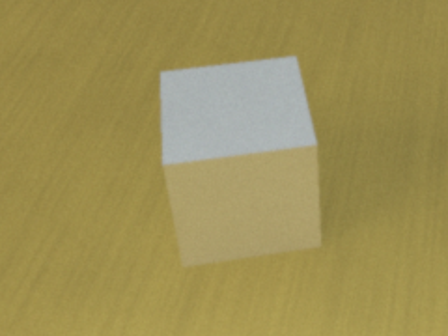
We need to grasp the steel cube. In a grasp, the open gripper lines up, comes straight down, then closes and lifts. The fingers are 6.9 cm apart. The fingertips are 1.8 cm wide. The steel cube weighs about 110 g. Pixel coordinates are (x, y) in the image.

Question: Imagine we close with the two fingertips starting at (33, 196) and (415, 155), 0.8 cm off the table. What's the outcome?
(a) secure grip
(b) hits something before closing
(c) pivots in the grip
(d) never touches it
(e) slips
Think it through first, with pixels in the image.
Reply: Way in: clear.
The fingers overlap it by 1.6 cm from their tips.
Width at the pads: 2.3 cm
Once gripped, the pads press on it head-on.
Weight: about 110 g
Center of mass: (240, 159), 0.1 cm horizontally from the middle of where it's gripped
The pads can hold that.
Answer: a
